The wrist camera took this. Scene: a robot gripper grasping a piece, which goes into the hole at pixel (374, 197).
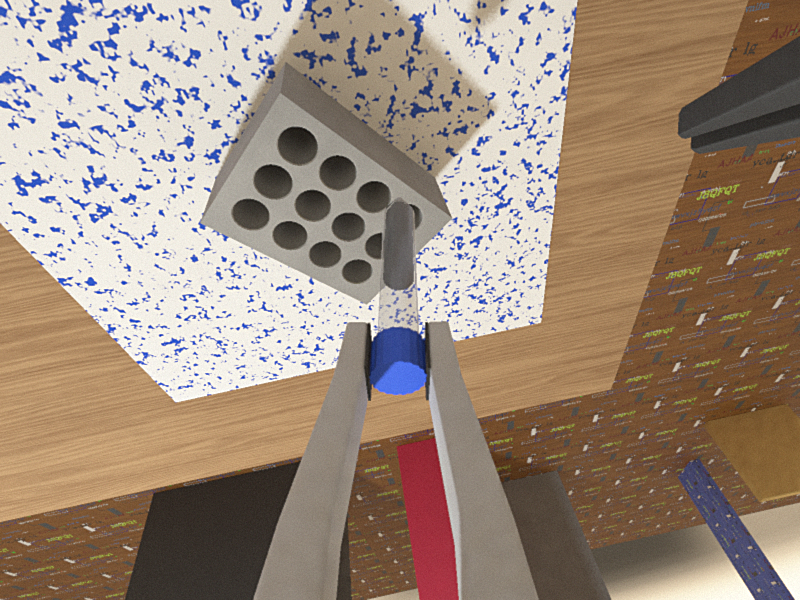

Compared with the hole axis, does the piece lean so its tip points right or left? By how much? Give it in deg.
right, 8°
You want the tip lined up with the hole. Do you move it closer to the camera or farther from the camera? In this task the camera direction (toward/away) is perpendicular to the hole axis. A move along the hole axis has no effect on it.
farther
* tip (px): (399,200)
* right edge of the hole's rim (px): (391,193)
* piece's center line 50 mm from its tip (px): (398,268)
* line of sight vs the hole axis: 30°
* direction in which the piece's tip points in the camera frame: [-0.01, -0.70, 0.72]
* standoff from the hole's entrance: 16 mm
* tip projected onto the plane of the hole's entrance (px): (394,183)
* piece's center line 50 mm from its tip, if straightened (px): (417,265)
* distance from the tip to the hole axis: 12 mm
